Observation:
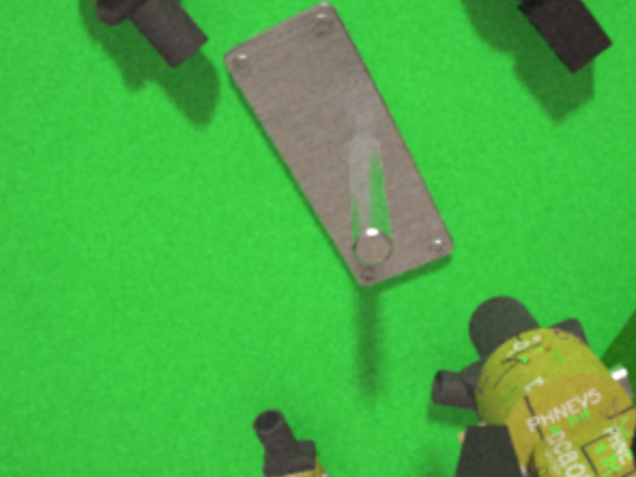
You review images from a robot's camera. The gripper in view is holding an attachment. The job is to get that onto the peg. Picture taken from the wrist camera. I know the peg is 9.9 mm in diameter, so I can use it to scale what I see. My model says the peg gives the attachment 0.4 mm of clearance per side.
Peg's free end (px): (372, 248)
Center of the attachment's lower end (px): (499, 326)
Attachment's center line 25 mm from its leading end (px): (530, 375)
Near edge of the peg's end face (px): (369, 234)
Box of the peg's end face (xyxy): [356, 234, 389, 262]
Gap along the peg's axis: 27.0 mm
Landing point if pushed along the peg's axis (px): (479, 259)
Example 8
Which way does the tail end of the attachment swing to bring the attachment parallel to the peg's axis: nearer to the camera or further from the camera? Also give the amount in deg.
Further, 17°
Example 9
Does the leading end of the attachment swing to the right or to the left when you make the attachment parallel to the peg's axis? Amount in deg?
Right, 5°
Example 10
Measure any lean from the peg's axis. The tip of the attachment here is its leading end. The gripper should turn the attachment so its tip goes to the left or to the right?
So the tip goes to the right.
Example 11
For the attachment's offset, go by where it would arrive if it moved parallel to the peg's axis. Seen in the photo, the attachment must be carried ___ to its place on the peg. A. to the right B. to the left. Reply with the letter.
B
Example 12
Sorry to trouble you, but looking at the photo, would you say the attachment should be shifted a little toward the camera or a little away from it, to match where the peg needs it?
toward
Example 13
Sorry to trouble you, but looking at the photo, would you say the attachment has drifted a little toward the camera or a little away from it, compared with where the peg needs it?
away
